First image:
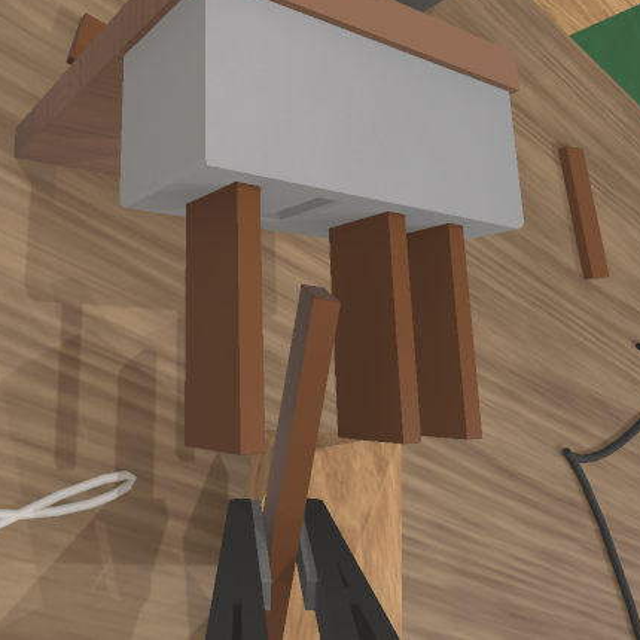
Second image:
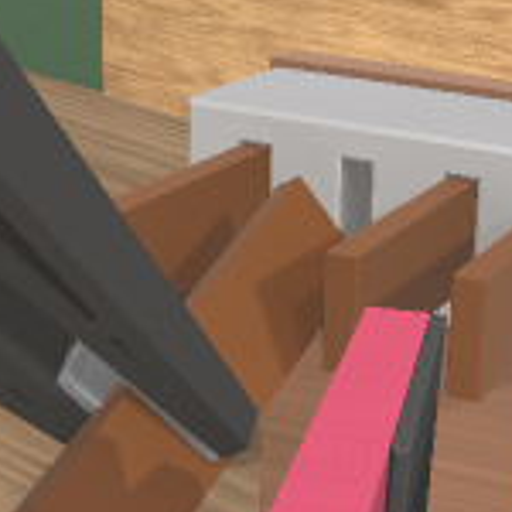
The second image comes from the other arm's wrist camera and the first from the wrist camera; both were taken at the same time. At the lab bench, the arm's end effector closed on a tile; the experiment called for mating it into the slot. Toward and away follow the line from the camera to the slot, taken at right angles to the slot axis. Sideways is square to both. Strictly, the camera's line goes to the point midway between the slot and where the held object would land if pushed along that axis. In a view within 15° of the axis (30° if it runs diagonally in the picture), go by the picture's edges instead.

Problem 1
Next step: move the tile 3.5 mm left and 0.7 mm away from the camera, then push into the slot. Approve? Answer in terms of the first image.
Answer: Not yet. Tilt the tile's back end 12 degrees right and 15 degrees toward the camera, pivoting on its leading end. Twist it 32 degrees clockwise, as seen from its back end. Then make that move, and slide it straight in.
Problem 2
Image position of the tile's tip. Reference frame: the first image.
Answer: [319, 292]
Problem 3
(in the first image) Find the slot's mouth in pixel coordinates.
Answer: [298, 211]
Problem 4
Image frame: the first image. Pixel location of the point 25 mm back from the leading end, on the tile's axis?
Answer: [297, 419]
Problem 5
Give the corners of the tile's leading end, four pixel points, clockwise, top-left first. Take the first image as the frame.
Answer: [301, 283], [324, 287], [340, 301], [313, 297]
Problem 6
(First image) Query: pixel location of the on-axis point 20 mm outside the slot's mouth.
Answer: [301, 313]
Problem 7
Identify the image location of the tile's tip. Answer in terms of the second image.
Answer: [321, 224]
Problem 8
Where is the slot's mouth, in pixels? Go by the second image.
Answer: [353, 214]
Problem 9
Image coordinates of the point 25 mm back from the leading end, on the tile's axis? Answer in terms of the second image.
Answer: [249, 321]
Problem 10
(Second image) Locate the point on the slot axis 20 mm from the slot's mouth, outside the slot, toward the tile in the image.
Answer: [297, 246]
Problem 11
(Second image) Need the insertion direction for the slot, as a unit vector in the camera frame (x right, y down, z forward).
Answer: [0.33, -0.29, 0.90]
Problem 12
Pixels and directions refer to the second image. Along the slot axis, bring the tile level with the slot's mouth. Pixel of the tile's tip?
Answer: [365, 199]
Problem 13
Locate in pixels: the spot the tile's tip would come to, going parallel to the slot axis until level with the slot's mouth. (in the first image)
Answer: [316, 209]
